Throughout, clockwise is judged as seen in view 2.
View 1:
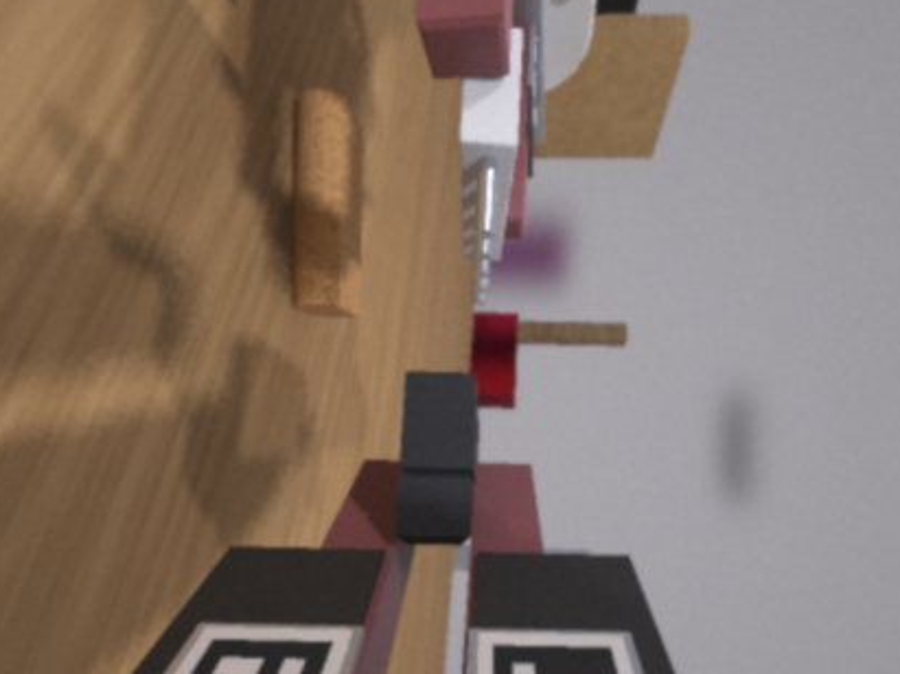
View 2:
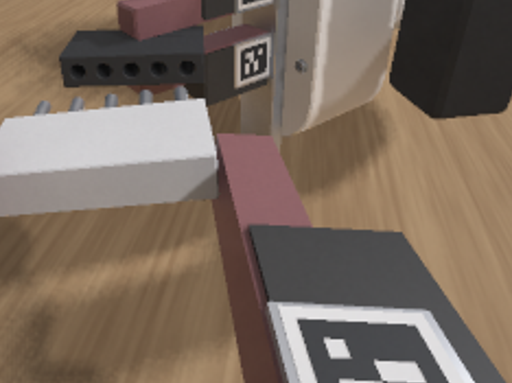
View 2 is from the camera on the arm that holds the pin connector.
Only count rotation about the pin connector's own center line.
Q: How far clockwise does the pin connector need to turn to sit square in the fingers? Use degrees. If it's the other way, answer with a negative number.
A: 9.8
